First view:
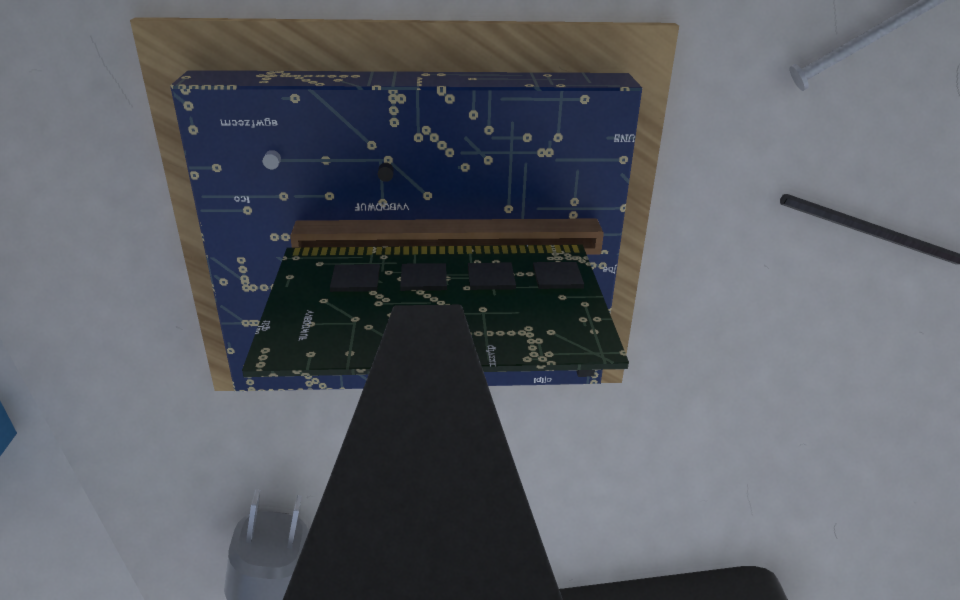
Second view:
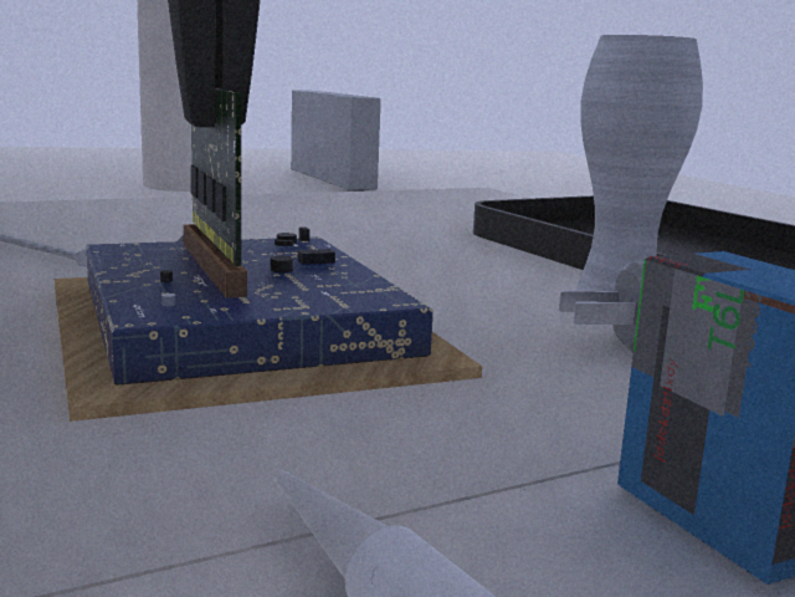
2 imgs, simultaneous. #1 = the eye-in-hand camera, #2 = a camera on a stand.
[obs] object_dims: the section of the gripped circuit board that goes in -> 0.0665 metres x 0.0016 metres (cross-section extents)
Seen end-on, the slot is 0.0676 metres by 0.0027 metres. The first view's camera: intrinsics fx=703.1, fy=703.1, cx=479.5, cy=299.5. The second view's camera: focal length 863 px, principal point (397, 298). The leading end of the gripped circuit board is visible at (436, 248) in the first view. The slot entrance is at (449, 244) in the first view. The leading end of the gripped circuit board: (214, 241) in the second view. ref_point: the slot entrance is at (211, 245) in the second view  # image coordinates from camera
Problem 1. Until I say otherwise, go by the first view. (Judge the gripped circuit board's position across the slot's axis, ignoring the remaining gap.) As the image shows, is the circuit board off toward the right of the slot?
No
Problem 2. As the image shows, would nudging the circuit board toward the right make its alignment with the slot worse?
No
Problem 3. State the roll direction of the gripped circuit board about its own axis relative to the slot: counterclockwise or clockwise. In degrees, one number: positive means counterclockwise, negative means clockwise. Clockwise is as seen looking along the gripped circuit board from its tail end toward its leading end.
0
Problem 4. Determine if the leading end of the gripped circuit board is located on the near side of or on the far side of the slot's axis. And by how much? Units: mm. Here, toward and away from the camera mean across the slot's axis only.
0 mm
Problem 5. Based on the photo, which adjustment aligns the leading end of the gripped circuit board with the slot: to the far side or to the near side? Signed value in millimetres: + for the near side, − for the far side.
0
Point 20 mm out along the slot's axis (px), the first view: (451, 289)
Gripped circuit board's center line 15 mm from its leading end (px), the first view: (437, 282)
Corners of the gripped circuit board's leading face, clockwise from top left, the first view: (292, 247), (577, 244), (576, 250), (293, 253)
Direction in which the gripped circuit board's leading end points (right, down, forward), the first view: [-0.06, -0.53, 0.84]
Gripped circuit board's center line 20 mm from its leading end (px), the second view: (213, 174)
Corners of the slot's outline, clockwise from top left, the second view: (188, 225), (196, 224), (240, 270), (230, 270)
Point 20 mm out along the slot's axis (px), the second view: (210, 178)
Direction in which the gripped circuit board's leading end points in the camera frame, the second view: [-0.05, 0.97, 0.25]
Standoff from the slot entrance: 2 mm
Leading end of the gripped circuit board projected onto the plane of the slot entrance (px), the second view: (214, 246)
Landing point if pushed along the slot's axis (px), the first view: (436, 245)
